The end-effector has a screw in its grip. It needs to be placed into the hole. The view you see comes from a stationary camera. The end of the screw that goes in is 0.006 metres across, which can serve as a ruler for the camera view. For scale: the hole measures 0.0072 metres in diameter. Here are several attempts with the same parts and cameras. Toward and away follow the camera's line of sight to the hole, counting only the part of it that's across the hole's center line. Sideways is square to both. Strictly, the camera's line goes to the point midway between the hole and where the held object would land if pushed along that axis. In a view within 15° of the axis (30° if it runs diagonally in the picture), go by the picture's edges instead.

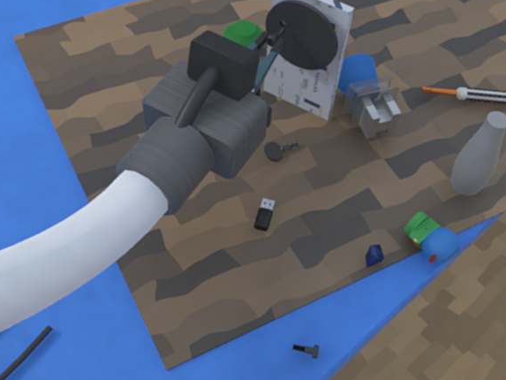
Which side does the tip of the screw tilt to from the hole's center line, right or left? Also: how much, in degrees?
right, 3°
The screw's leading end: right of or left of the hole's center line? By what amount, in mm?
right, 3.7 mm
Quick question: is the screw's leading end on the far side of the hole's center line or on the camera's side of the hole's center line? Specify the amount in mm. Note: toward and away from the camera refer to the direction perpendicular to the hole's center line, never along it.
far side, 0.2 mm

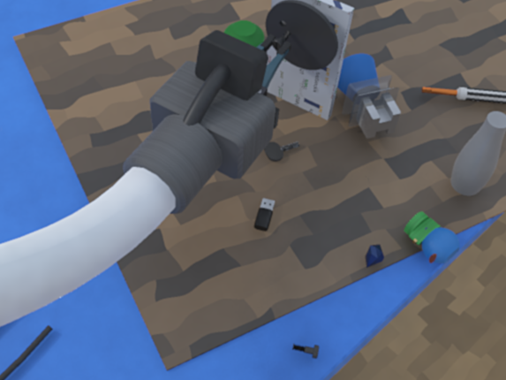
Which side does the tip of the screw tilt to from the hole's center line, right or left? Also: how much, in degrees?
right, 2°
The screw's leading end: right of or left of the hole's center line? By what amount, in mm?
right, 10.1 mm
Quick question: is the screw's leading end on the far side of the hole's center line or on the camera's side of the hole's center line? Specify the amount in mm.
far side, 1.5 mm
